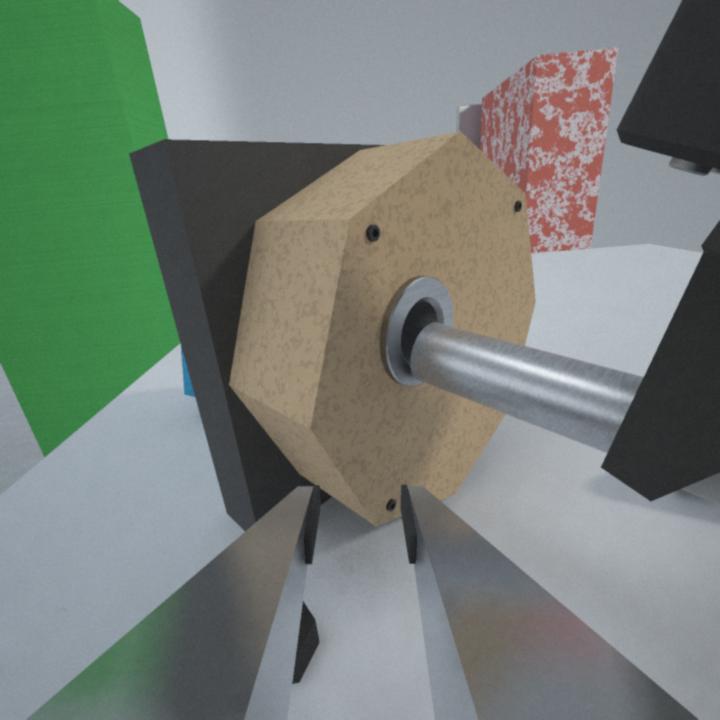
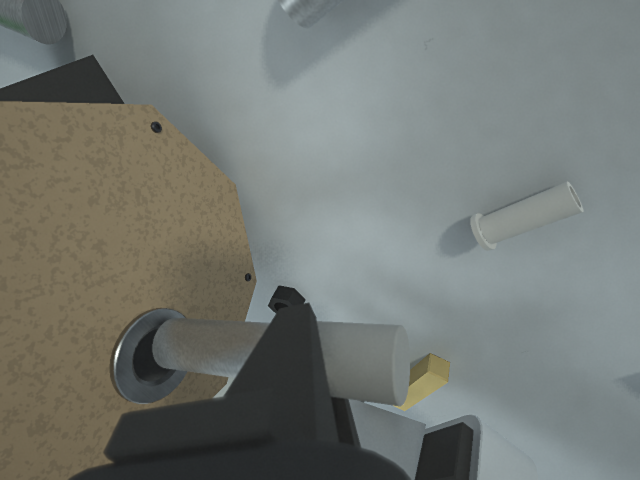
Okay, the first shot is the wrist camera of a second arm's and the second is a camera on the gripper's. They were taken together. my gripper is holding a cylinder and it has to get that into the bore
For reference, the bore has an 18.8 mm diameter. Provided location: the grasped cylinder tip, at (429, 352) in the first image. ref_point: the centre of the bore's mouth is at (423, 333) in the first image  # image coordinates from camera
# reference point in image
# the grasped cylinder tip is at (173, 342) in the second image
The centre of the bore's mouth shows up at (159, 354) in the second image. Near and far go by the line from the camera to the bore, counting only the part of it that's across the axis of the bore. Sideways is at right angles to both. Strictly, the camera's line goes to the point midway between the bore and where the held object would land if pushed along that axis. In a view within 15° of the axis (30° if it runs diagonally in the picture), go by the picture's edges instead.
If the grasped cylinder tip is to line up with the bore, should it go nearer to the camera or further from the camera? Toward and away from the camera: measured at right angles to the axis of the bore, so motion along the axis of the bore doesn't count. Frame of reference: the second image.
Nearer

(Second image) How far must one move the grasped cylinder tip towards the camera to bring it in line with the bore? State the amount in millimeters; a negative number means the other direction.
3

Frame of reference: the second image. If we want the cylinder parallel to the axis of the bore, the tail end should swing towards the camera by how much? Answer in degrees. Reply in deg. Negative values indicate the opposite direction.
1

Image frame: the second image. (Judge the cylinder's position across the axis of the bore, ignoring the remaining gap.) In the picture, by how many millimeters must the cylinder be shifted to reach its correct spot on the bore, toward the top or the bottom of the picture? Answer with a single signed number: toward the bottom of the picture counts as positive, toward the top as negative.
+5 mm

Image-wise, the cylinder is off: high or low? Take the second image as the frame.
High

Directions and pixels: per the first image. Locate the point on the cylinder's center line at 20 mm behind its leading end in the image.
(490, 372)

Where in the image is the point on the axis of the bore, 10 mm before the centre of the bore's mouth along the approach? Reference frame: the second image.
(178, 358)

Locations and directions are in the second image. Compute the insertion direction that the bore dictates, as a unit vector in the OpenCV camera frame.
[-0.89, 0.01, 0.46]

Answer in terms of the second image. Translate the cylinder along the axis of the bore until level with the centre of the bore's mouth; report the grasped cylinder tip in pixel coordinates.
(169, 341)

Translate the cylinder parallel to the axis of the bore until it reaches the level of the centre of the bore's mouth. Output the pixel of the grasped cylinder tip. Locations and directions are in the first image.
(423, 350)

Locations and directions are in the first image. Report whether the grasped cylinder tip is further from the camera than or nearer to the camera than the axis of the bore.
Further

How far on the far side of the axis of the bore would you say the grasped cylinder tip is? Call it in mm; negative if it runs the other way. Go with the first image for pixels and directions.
2
